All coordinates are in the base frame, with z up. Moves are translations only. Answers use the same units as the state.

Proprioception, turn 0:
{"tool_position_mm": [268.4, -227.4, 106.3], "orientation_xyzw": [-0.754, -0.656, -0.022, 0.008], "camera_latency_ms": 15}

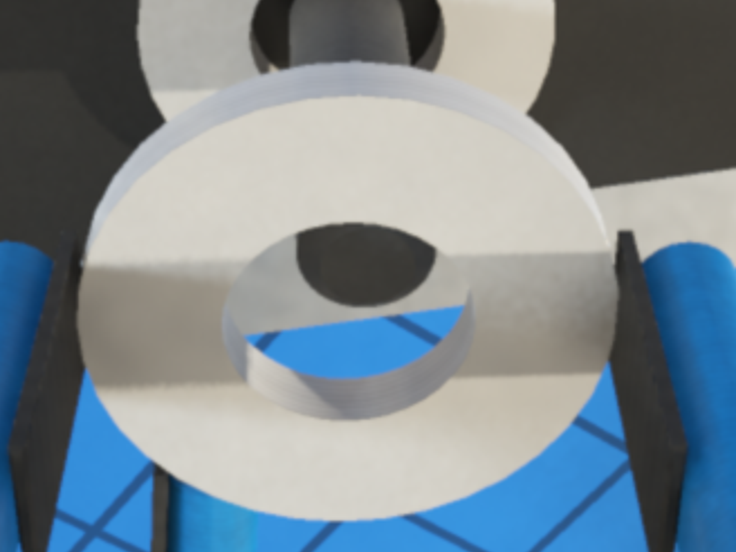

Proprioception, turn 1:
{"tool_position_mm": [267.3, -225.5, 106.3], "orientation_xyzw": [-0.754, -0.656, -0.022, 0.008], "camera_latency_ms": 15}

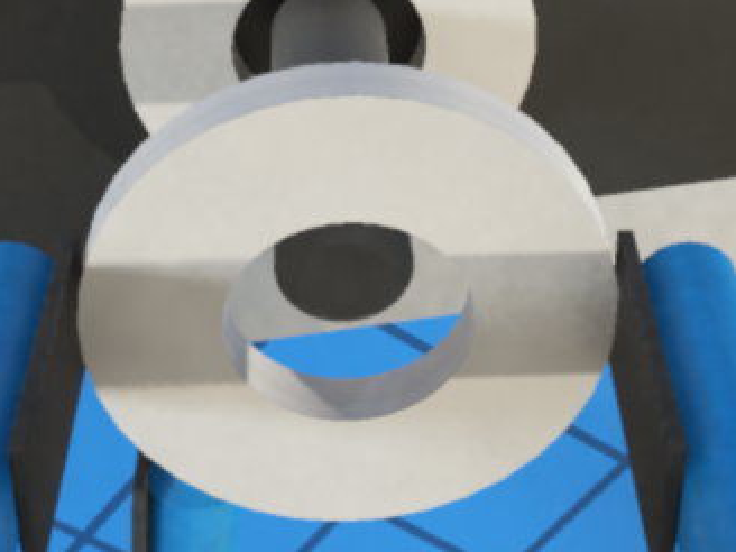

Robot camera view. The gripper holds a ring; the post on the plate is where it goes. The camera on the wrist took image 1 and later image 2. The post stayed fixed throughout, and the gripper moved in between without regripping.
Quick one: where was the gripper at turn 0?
[268.4, -227.4, 106.3]
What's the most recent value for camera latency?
15 ms
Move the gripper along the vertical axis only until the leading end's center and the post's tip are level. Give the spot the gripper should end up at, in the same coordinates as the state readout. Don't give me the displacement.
[267.3, -225.5, 104.6]
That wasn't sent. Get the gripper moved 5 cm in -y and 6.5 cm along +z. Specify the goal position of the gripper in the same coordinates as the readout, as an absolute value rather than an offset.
[267.3, -275.5, 171.3]
